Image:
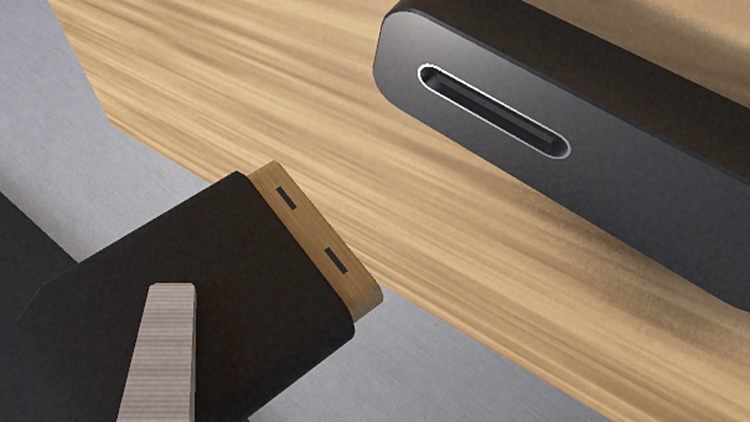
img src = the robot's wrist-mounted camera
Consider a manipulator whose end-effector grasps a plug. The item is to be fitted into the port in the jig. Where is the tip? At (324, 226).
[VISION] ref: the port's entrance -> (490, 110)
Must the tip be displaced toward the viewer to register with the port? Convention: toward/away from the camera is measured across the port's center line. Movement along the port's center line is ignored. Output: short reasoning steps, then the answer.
Tip at (324, 226), port at (490, 110)
Gap along the axis ≈ 39.0 mm
Pushed straight in, it lands at (440, 85)
Its miss has a component of 8.6 px away from the viewer
Scale that way ≈ 3.38 px/mm
Offset = 8.6 / 3.38 = 2.5 mm
=> Yes
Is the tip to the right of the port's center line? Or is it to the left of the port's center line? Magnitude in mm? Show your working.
Tip at (324, 226), port at (490, 110)
Gap along the axis ≈ 39.0 mm
Pushed straight in, it lands at (440, 85)
Its miss has a component of 54.2 px to the left
Scale that way ≈ 5.33 px/mm
Offset = 54.2 / 5.33 = 10.2 mm
=> Left, 10.2 mm
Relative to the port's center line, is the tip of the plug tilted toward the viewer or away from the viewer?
Toward
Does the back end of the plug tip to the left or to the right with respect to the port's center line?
Left
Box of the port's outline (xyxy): [418, 61, 571, 161]
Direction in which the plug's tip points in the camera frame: [0.82, -0.45, 0.36]
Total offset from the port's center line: 10.5 mm
